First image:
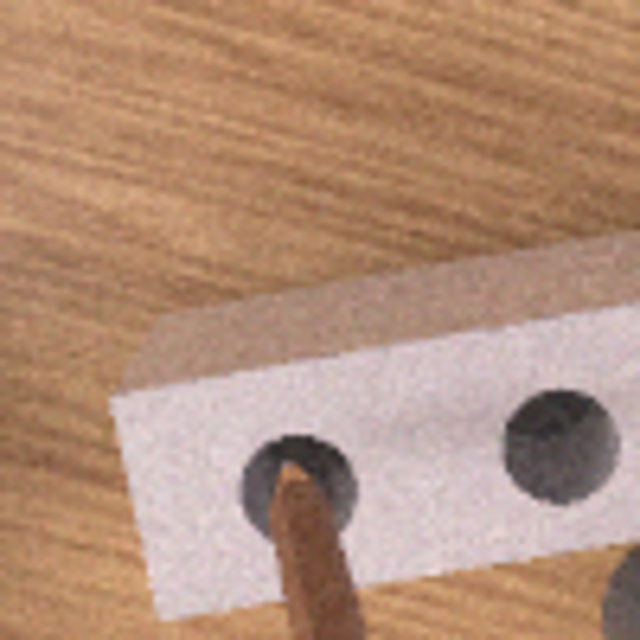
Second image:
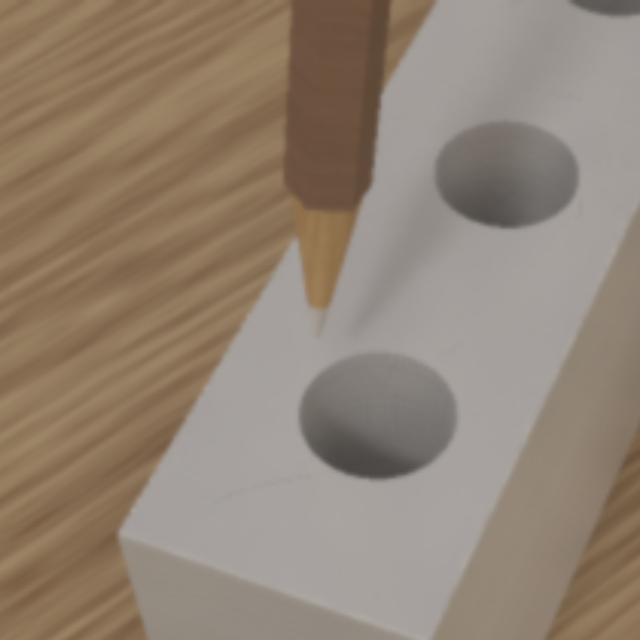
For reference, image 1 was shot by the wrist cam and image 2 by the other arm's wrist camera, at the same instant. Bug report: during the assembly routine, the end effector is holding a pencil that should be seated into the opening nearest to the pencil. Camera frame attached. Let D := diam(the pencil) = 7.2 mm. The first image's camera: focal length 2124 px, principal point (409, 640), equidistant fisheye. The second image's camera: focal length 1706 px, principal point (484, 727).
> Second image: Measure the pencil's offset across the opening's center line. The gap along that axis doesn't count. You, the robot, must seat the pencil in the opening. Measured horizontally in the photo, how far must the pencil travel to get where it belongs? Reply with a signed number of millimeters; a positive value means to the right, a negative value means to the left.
+5.1 mm
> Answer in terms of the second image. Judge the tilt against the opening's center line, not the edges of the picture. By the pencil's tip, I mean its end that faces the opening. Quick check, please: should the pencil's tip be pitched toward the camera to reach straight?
No
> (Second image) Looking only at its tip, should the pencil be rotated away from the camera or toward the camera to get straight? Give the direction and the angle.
Away from the camera, 4°
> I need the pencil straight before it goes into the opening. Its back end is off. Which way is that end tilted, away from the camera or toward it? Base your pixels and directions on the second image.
Away from the camera.
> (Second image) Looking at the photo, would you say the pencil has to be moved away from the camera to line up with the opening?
No
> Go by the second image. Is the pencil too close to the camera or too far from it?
Too far
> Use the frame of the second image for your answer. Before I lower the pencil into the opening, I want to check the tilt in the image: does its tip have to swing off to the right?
Yes
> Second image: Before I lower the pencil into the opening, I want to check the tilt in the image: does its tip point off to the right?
No
